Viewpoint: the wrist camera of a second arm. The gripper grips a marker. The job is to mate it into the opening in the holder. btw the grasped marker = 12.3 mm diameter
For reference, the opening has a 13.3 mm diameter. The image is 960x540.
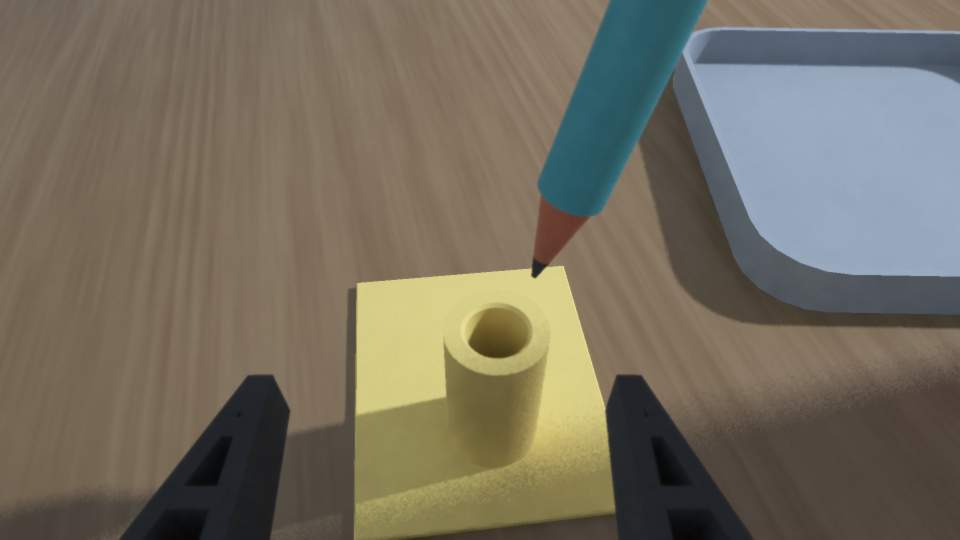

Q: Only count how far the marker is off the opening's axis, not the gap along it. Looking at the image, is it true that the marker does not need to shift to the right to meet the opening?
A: Yes
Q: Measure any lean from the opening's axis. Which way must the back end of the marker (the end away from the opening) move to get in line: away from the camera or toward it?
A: Toward it
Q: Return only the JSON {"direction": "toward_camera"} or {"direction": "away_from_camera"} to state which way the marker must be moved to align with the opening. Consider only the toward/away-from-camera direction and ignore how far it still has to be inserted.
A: {"direction": "toward_camera"}
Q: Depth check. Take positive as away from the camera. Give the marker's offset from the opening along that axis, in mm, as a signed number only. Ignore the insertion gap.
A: +3
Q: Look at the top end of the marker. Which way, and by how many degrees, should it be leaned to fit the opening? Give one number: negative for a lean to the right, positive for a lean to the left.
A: +14°
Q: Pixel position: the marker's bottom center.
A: [534, 276]
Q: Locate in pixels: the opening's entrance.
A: [496, 330]
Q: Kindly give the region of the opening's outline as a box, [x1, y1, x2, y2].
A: [464, 305, 528, 356]
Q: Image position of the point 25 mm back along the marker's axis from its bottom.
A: [581, 170]
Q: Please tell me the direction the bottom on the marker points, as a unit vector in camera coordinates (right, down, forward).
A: [-0.26, 0.71, 0.66]
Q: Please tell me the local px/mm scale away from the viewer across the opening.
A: 3.8
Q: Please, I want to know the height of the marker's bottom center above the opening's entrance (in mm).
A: 14
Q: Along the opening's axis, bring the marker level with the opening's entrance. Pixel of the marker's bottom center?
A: [529, 322]
